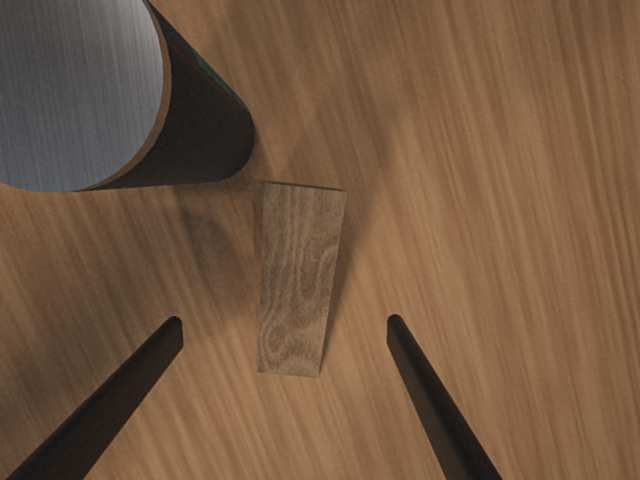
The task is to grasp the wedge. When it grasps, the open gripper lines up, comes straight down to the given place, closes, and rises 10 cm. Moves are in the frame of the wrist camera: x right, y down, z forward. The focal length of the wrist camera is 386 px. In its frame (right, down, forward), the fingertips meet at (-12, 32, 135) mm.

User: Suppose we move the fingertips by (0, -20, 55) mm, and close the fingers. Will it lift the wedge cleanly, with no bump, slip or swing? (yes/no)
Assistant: no

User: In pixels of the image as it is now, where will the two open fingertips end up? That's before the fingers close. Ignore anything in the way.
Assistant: (223, 266) and (367, 265)

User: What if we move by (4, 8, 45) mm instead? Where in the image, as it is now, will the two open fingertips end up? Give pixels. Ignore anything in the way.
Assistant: (225, 327) and (377, 325)

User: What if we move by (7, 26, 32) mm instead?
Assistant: (226, 375) and (390, 373)
